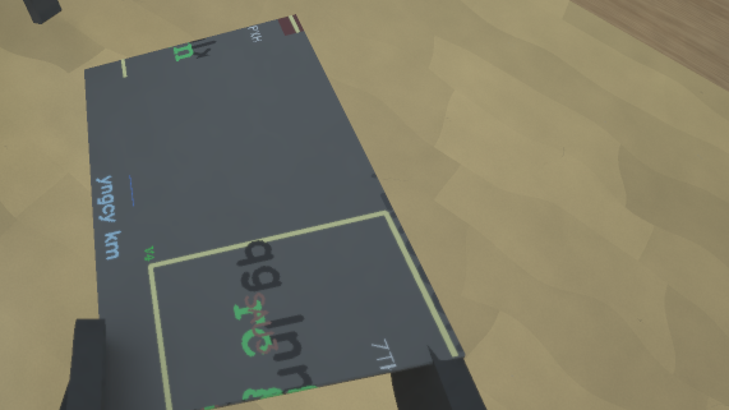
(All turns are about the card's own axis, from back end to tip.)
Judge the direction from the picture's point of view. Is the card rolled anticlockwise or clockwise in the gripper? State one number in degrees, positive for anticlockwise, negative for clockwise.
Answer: +15

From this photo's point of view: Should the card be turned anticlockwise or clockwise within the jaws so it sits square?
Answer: Clockwise
